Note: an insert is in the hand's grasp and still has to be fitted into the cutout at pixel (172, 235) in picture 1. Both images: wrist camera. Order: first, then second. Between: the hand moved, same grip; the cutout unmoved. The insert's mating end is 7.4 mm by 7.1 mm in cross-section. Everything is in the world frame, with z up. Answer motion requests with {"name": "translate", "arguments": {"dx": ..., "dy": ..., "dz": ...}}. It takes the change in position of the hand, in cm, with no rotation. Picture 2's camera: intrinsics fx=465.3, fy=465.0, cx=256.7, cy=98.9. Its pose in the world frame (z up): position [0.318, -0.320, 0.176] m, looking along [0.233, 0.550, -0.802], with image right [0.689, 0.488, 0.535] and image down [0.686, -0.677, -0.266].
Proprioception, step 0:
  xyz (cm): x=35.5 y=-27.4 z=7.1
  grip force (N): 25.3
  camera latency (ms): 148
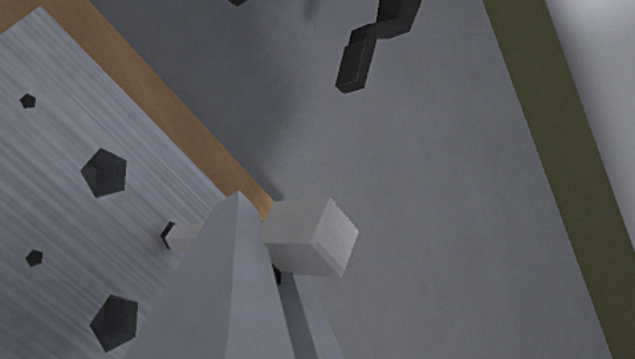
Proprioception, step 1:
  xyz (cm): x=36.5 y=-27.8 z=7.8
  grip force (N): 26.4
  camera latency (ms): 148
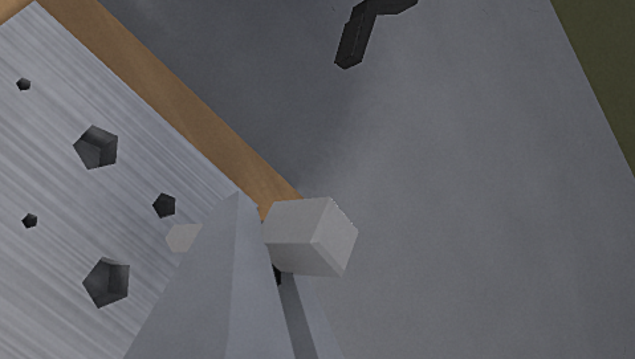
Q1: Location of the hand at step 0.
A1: x=35.5 y=-27.4 z=7.1
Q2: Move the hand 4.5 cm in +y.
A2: {"name": "translate", "arguments": {"dx": 0.0, "dy": 4.5, "dz": 0.0}}
